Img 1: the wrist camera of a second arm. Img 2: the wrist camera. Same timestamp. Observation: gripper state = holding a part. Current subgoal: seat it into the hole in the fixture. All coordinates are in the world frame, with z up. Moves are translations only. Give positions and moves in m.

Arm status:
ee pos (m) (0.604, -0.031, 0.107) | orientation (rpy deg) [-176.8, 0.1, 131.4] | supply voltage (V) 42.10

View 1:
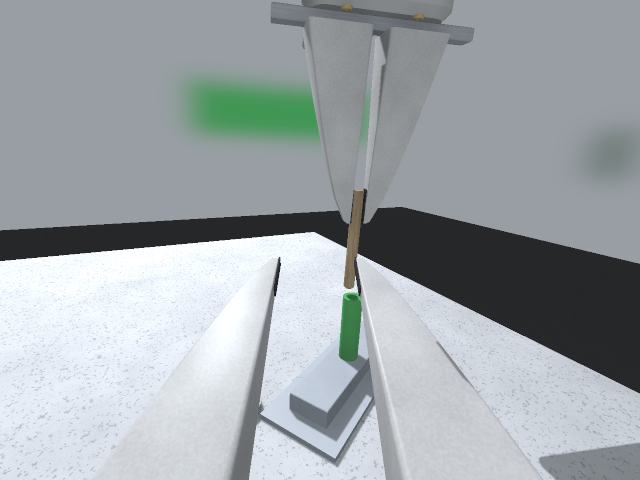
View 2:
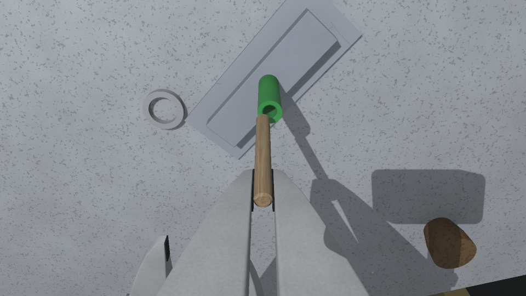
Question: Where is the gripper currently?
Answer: (0.604, -0.031, 0.107)
